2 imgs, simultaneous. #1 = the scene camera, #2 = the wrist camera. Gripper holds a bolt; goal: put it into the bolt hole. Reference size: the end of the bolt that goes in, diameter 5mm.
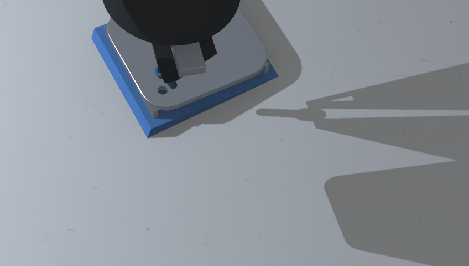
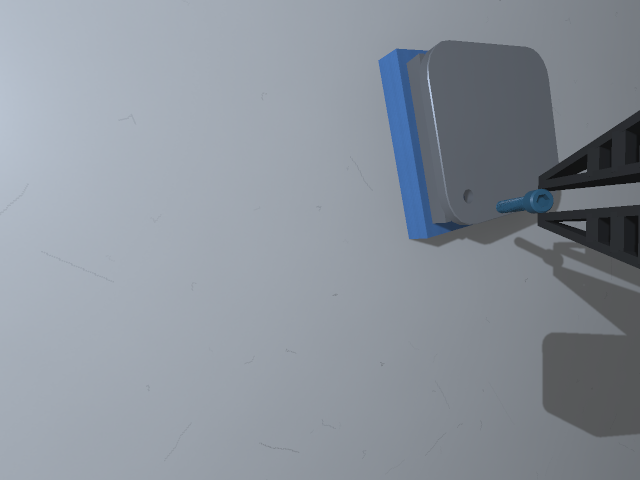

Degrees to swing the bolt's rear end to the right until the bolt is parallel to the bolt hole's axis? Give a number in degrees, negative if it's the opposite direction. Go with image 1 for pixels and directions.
22
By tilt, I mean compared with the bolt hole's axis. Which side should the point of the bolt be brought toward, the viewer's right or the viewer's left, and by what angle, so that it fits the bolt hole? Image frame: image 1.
The viewer's left, 22°
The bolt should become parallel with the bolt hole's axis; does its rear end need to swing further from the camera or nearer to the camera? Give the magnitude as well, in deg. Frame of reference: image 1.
7° further
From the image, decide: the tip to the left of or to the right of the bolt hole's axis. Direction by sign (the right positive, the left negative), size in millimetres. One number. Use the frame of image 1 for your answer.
6.0
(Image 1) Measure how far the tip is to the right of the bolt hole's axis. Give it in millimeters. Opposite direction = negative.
6.0
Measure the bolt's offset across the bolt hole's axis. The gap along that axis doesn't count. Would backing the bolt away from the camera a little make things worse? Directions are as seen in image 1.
No
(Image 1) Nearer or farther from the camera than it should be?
nearer
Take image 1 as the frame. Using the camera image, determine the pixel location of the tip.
[173, 85]
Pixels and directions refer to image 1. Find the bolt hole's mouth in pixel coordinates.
[162, 90]
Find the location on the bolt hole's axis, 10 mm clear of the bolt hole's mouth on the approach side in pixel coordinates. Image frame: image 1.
[163, 80]
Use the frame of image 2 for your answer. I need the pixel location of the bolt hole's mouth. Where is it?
[468, 196]
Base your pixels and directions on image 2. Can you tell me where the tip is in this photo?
[501, 207]
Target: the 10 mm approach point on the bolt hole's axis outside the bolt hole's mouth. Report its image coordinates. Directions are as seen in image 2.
[491, 193]
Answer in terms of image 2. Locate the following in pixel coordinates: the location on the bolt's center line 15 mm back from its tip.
[530, 202]
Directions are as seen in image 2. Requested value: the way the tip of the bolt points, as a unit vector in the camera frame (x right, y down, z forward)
[-0.04, 0.00, 1.00]
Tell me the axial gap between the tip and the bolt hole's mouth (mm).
11.0
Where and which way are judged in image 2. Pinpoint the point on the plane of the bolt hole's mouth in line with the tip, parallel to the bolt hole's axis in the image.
[476, 209]
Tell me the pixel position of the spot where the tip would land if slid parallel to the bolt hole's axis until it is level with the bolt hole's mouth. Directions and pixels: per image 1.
[172, 95]
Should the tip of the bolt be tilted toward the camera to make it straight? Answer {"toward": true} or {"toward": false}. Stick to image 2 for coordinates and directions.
{"toward": true}
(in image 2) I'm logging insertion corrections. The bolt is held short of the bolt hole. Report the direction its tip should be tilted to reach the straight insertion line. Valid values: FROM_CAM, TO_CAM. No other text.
TO_CAM
